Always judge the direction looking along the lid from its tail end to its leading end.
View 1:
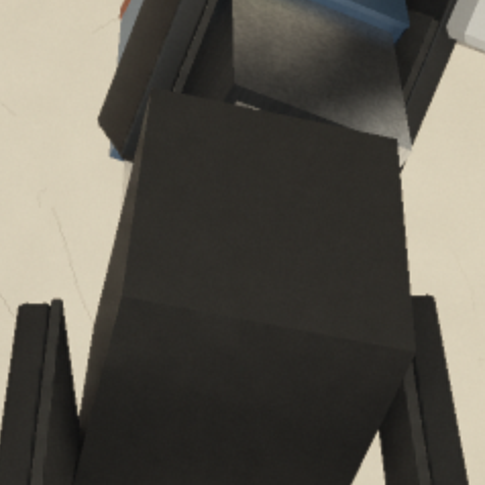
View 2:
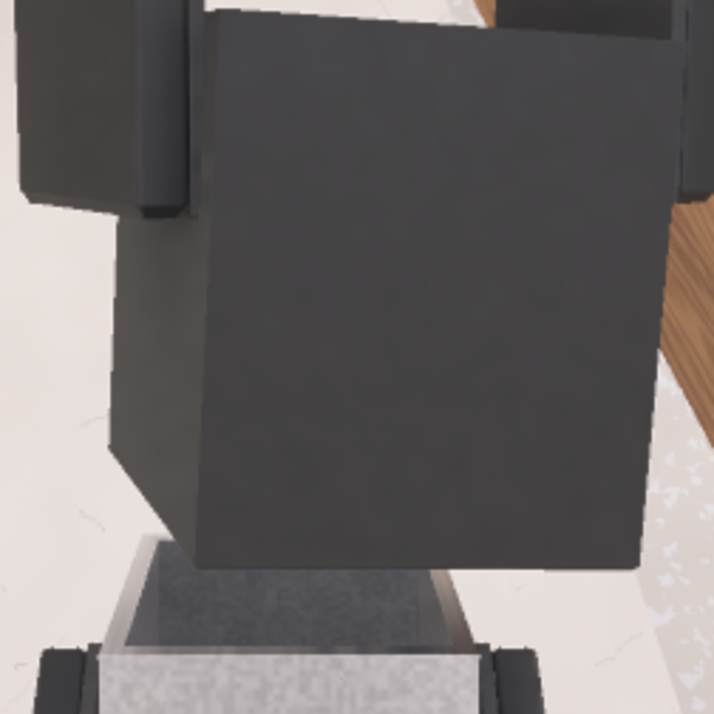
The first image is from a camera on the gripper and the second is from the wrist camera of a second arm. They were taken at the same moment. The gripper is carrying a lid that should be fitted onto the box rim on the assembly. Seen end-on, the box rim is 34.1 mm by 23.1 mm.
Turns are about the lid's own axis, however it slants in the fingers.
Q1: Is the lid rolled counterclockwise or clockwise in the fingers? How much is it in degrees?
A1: 14 deg clockwise
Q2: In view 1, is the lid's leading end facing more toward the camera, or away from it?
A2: away
